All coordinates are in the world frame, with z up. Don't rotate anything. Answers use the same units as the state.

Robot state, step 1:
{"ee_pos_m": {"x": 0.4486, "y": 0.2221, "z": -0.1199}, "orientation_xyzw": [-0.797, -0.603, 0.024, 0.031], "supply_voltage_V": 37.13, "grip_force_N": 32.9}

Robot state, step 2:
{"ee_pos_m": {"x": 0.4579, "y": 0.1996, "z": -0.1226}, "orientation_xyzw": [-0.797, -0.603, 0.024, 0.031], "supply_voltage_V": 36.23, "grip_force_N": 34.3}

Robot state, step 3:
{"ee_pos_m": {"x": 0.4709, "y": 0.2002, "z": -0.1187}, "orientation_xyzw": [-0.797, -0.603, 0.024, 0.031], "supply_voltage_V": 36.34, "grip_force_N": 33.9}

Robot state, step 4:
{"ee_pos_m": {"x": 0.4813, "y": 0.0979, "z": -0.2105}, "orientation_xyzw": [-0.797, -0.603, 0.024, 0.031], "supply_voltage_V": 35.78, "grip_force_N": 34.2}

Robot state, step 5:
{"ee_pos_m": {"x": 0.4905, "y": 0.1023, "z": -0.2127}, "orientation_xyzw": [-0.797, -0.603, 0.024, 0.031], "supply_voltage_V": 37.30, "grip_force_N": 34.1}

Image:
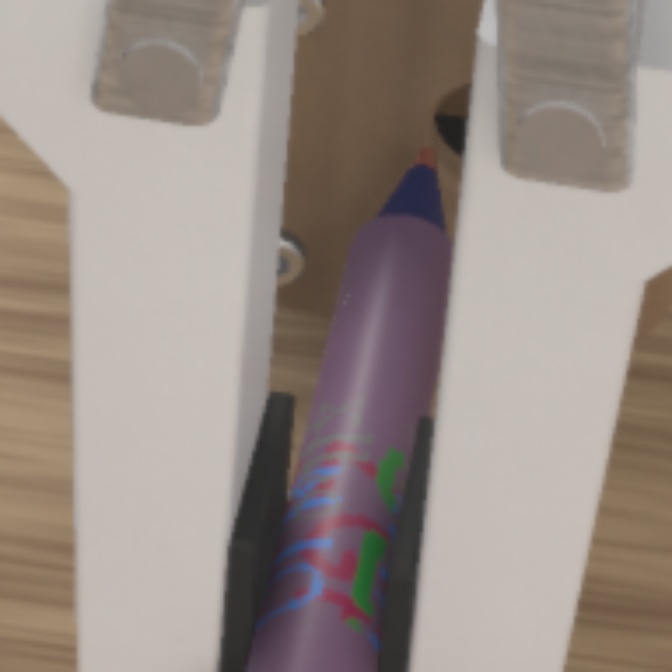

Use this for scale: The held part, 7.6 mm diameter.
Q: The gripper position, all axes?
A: {"x": 0.4905, "y": 0.1023, "z": -0.2127}
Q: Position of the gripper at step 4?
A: {"x": 0.4813, "y": 0.0979, "z": -0.2105}
